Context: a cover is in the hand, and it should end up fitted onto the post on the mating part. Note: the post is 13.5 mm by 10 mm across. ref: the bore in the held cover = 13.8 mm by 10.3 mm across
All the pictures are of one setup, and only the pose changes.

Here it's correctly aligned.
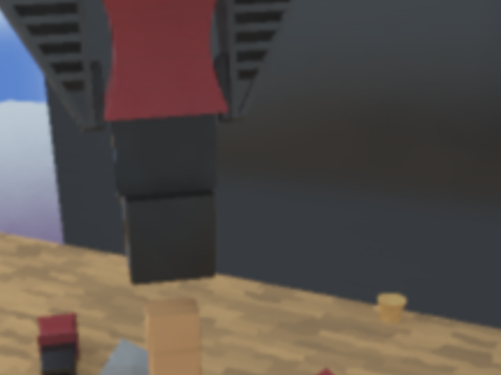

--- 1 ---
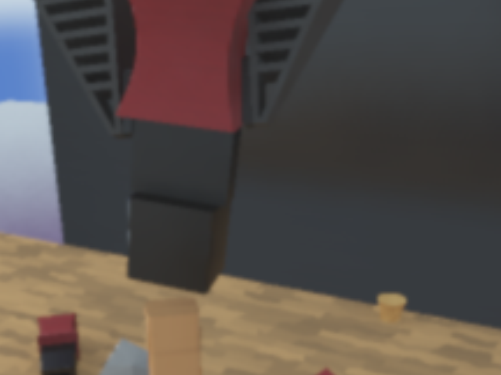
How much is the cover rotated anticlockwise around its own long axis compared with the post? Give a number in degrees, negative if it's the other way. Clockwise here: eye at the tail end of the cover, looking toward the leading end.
-26
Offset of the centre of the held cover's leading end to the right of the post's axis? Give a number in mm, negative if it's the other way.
2
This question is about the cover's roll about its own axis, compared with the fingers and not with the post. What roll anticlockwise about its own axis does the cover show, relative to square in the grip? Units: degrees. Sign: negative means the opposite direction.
0
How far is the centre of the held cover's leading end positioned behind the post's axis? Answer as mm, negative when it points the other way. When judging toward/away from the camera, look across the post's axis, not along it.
-1
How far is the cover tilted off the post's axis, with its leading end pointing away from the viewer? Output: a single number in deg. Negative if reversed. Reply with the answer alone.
2
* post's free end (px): x=171, y=307
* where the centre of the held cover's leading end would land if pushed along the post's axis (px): x=177, y=308
